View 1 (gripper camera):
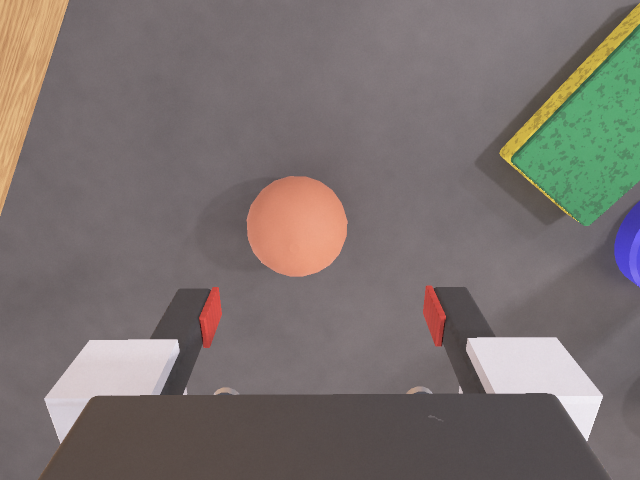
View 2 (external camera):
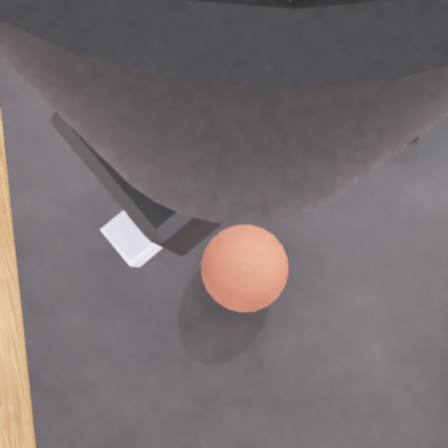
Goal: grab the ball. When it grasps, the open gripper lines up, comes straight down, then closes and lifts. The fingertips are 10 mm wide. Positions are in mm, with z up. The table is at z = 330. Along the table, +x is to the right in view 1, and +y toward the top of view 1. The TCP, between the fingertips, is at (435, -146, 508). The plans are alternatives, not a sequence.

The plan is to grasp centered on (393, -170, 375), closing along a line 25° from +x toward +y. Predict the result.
A finger hits the ball on the way in.

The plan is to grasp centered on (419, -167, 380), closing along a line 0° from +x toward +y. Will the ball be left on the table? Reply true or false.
true

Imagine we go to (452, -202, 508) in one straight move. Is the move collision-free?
Yes.

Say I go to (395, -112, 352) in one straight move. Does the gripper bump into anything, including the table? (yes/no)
no
